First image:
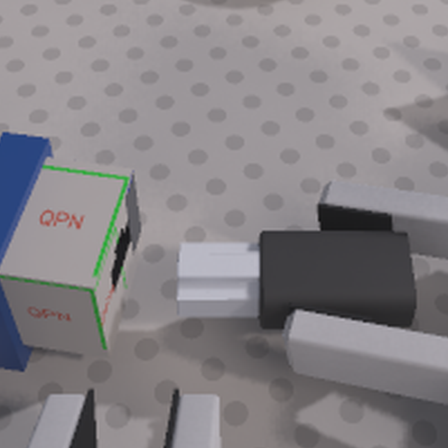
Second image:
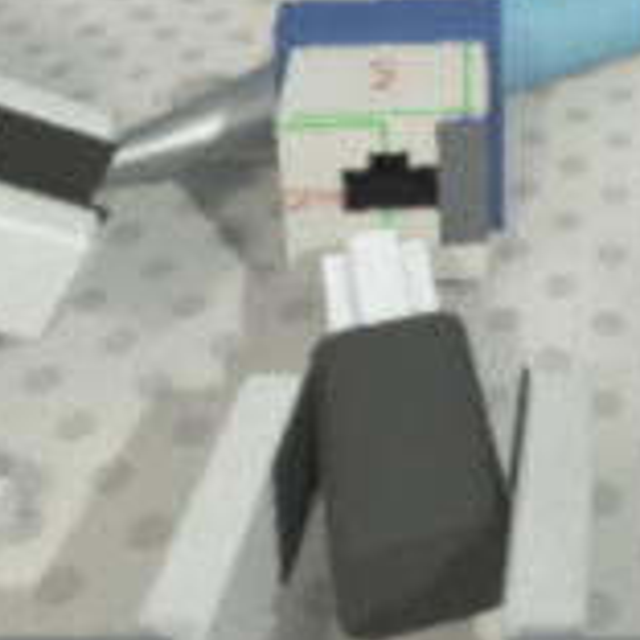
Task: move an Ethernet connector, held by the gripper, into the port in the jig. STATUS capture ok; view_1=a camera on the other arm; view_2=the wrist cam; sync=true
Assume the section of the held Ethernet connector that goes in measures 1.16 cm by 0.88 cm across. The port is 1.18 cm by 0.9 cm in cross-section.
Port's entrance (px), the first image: [121, 255]
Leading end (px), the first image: [178, 279]
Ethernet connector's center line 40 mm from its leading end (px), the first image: [393, 278]
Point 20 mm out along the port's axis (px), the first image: [227, 271]
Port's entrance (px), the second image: [390, 188]
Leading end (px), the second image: [374, 268]
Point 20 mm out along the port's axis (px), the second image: [381, 300]
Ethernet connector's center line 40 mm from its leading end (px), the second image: [424, 556]
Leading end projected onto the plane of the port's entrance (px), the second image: [380, 210]
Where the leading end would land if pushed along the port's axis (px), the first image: [120, 271]
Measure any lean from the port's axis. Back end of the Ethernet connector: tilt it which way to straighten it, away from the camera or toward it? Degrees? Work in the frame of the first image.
Toward the camera, 5°
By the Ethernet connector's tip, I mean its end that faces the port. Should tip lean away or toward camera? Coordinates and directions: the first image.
away
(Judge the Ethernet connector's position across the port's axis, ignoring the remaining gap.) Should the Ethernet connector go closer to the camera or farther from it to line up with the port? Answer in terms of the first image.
Closer
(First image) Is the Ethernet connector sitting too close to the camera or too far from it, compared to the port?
Too far
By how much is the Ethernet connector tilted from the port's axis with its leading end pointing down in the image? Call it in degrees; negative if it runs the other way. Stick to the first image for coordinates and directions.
8
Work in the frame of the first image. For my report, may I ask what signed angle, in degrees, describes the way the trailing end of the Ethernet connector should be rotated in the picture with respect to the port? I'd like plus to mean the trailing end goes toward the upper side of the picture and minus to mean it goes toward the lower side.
-8°
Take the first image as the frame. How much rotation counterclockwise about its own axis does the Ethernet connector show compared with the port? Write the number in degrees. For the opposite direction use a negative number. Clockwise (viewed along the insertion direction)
2
